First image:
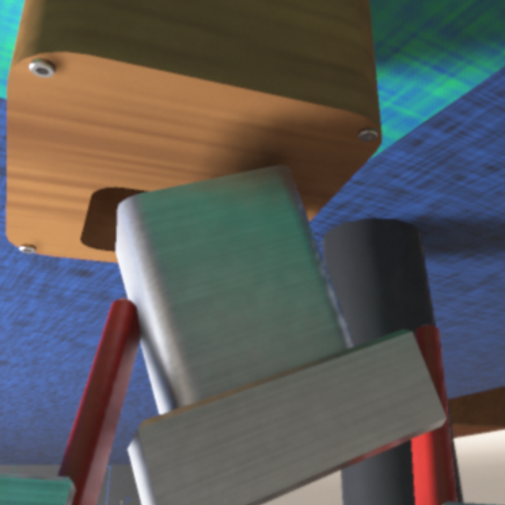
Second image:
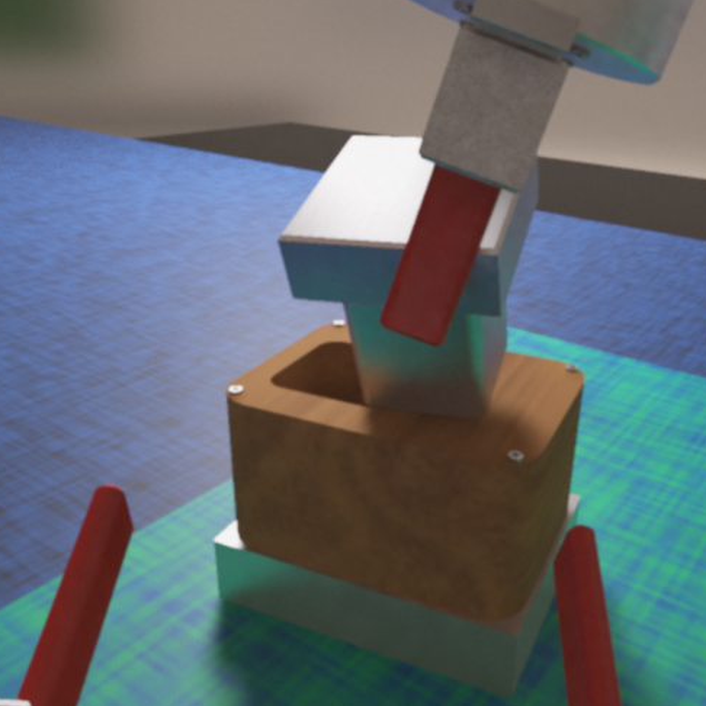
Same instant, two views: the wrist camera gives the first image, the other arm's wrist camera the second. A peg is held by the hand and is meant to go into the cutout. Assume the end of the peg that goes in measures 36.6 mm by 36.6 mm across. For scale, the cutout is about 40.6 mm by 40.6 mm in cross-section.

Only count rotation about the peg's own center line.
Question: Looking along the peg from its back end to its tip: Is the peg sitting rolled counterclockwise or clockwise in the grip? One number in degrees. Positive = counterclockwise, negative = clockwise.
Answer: -13

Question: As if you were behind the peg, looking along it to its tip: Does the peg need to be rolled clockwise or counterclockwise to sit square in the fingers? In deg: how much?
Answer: counterclockwise, 13°
